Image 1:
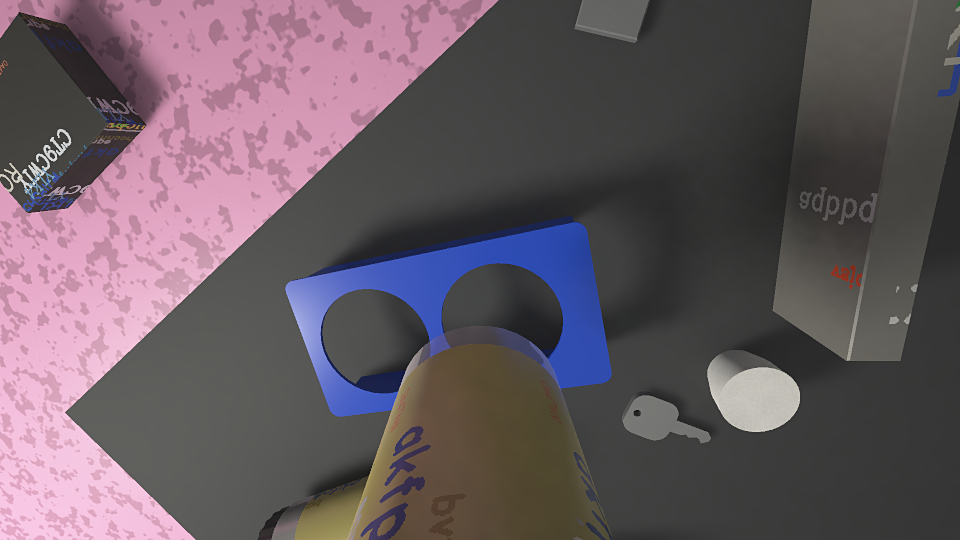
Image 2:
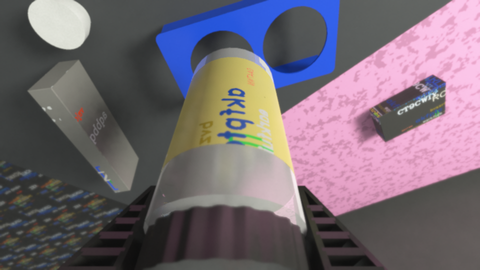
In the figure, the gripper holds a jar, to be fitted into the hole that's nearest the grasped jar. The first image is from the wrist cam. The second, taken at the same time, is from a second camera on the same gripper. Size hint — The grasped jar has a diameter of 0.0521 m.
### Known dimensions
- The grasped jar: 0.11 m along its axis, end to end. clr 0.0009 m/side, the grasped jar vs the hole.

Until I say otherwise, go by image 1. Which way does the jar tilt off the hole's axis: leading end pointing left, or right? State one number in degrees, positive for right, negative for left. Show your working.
Leading end at (480, 395)
50 mm back along its center line: (480, 528)
If it were straight, that would be at (447, 527)
The difference has a component of 32.2 px right
At about 4.69 px/mm, that's 32.2 / 4.69 = 6.9 mm
Its tail end leans asin(6.9 / 50) = 8° that way, so its leading end points left
So: -8
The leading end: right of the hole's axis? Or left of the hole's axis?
Left
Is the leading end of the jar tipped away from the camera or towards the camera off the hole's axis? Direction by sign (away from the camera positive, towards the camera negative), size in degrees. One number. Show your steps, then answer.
If it were straight, the jar would be seen about 34° from end-on
It's seen about 33° from end-on
Its tail end leans 34 - 33 = 1° towards the camera, so its leading end points away from the camera
So: 1
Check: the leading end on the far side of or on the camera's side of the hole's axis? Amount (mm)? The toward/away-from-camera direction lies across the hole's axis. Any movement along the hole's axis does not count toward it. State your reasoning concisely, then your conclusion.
Image 1: leading end at (480, 395), hole at (500, 322)
Image 2: leading end at (233, 86), hole at (223, 64)
Let g be the gap along the axis, d the offset away from image 1's camera, and s the offset to the right in image 1
s ≈ -1.3 mm
In image 1 it looks 25.1 mm out along the axis: 0.41 g + 0.91 d + 0.01 s = 25.1
In image 2 it looks 14.4 mm out along the axis: 0.42 g - 0.86 d - 0.3 s = 14.4
Solving: g = 46.7 mm, d = 6.5 mm
So: Far side, 6.5 mm
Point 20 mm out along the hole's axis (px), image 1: (496, 342)
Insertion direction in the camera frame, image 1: [0.14, -0.28, 0.95]
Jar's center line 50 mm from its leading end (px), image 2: (230, 139)
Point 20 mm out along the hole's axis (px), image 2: (225, 76)
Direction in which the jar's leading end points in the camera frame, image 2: [0.00, -0.68, 0.73]
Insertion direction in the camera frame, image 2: [-0.14, -0.67, 0.73]
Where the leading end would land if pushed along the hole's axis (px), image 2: (226, 57)
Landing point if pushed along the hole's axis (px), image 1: (495, 334)
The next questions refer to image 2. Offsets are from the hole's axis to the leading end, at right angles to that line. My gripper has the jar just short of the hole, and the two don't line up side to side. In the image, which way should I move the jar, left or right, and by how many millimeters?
Left, 3.5 mm
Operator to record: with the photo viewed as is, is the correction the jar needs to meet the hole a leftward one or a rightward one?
Leftward
